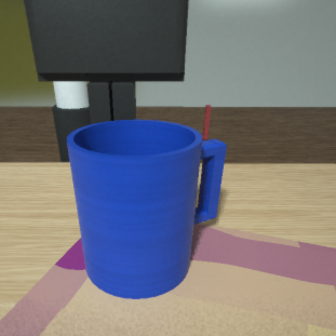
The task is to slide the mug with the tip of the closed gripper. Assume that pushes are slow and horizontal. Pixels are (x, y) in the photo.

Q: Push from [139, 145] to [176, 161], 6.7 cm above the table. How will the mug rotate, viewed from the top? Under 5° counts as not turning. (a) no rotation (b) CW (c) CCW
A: b
